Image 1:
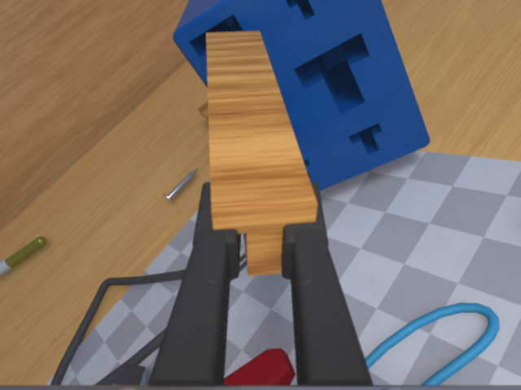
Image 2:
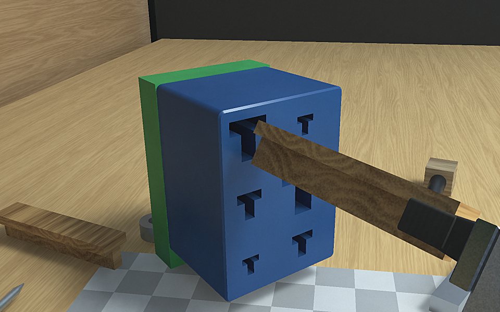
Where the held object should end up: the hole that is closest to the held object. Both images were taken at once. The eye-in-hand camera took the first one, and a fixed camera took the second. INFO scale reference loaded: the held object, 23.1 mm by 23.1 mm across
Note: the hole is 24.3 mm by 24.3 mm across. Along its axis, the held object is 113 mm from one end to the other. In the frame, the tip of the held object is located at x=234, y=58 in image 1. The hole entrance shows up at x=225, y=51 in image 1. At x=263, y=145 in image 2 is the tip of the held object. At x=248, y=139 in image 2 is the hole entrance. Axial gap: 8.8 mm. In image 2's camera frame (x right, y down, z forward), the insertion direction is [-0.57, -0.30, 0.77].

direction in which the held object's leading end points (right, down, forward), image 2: [-0.65, -0.32, 0.69]
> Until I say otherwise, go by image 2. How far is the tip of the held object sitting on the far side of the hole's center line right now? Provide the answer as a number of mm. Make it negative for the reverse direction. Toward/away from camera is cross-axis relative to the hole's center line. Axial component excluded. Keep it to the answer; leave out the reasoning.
4.3
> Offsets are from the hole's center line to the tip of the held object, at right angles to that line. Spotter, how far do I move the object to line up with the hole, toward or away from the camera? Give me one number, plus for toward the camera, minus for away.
+4.3 mm
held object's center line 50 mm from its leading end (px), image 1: x=243, y=112
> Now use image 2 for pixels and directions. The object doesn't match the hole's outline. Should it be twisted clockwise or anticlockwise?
anticlockwise
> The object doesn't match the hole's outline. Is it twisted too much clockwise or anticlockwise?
clockwise
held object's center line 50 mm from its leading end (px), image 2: x=335, y=178
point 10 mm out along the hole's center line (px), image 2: x=259, y=144
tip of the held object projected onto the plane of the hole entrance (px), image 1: x=235, y=50
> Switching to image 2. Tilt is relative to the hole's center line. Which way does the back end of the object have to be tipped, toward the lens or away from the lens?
Toward the lens
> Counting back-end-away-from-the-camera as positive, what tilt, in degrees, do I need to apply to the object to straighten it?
-6 degrees
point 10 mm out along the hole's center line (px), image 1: x=224, y=60
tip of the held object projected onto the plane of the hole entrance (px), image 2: x=254, y=141
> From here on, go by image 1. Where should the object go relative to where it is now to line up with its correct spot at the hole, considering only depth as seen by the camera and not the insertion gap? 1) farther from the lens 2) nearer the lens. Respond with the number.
1
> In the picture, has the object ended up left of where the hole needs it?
No
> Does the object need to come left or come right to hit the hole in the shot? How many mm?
Left, 4.2 mm
